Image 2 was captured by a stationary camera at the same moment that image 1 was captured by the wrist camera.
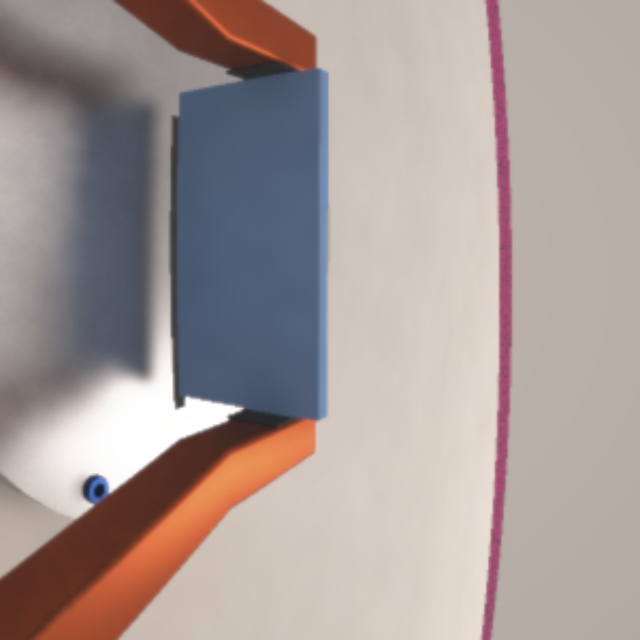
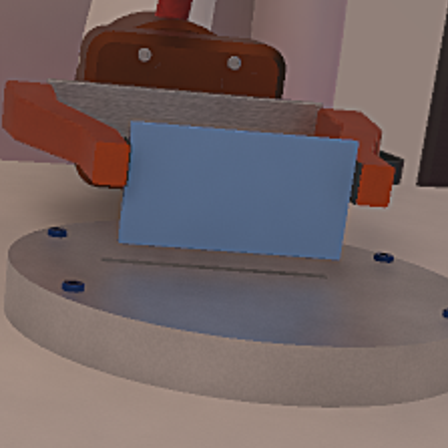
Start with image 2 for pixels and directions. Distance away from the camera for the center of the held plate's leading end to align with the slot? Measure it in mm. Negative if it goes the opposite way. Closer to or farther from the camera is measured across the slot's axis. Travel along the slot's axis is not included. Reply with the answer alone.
-4.6

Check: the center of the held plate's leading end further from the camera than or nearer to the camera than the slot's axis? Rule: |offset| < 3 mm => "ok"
further

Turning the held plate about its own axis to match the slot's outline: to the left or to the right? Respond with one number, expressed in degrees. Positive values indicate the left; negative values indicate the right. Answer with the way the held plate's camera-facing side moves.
0

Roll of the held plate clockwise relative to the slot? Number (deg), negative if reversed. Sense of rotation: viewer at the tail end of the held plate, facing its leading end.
0

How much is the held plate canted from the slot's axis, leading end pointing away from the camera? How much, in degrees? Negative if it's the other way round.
0
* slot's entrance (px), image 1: (176, 263)
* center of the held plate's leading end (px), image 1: (181, 244)
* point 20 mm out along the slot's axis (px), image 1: (245, 265)
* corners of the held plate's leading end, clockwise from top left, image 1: (178, 92), (189, 95), (189, 393), (179, 396)
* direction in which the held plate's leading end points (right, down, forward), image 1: [-0.87, -0.03, 0.49]
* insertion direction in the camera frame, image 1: [-0.87, -0.03, 0.49]
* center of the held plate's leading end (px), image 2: (229, 250)
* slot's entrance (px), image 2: (214, 268)
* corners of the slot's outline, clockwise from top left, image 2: (100, 257), (324, 274), (328, 278), (102, 261)
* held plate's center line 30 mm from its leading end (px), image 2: (242, 152)
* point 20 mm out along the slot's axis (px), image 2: (223, 202)
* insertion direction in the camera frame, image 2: [-0.10, 0.95, 0.31]
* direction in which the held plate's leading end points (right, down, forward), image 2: [-0.10, 0.95, 0.31]
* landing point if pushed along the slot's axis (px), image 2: (227, 266)
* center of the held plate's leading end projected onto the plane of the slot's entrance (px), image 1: (165, 244)
